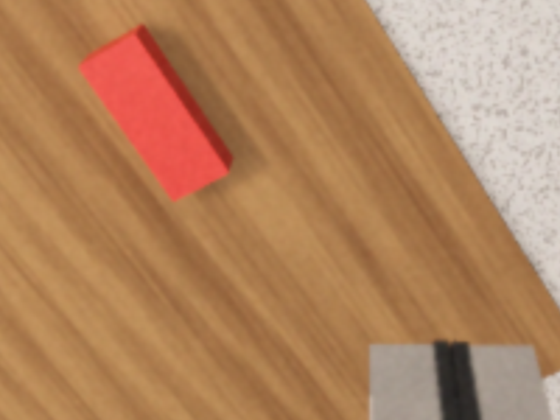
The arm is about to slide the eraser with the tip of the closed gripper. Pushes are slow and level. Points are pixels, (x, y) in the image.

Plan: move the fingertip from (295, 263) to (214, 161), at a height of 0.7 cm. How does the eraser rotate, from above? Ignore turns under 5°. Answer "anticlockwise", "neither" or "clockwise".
neither
